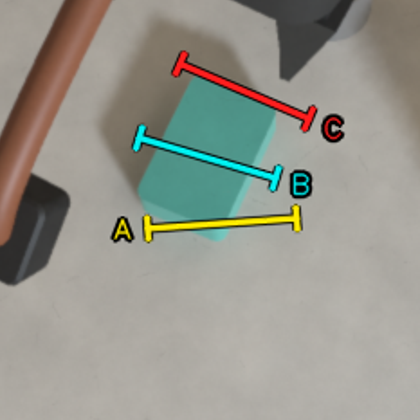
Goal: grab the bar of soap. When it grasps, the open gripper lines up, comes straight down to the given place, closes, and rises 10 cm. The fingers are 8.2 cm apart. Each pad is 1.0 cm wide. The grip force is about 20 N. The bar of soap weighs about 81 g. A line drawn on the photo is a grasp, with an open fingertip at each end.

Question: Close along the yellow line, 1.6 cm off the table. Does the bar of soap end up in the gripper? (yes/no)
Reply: no
